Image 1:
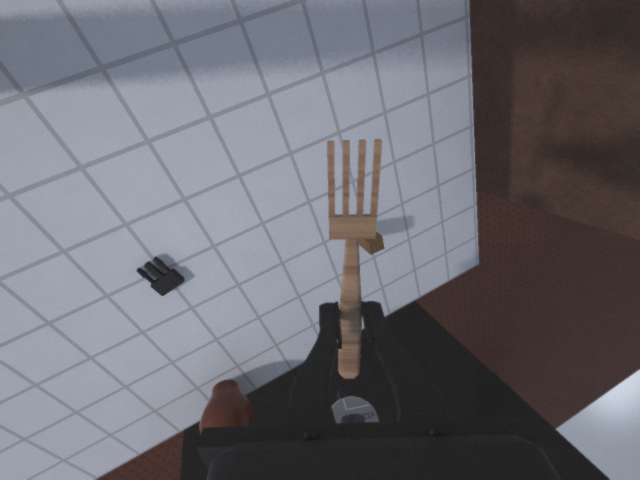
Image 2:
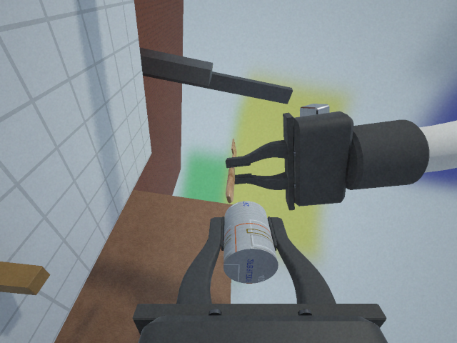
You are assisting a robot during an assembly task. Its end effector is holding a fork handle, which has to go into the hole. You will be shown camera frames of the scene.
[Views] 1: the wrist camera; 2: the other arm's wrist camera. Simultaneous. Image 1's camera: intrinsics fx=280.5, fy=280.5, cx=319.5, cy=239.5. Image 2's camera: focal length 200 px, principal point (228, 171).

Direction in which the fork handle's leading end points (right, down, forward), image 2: [-0.06, 0.46, -0.88]
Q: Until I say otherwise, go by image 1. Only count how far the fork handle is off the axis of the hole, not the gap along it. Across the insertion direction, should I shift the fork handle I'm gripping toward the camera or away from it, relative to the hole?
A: I should shift it toward the camera.
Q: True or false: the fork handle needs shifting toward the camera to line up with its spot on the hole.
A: True
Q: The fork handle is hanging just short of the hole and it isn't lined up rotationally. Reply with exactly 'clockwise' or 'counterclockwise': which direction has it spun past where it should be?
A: clockwise
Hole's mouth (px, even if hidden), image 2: (245, 216)
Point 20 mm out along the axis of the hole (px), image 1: (351, 397)
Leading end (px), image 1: (348, 376)
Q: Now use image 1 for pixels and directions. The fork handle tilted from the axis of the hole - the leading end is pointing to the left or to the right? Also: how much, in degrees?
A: Left, 3 degrees
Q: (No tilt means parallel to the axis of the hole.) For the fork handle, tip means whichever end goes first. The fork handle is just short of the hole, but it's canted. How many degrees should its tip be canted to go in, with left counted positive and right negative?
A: -3°
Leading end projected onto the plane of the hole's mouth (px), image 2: (229, 218)
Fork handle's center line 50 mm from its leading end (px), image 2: (232, 171)
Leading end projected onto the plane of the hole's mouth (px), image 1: (350, 400)
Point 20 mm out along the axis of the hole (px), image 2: (243, 199)
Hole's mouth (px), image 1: (352, 420)
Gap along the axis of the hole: 21.3 mm
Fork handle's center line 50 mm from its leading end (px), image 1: (350, 310)
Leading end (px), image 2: (229, 199)
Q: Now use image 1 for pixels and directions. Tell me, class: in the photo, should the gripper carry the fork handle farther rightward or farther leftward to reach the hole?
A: It should carry it farther rightward.
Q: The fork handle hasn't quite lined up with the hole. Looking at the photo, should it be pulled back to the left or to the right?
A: It should be pulled back to the right.
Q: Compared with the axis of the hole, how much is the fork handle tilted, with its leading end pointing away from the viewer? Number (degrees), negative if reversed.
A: 3
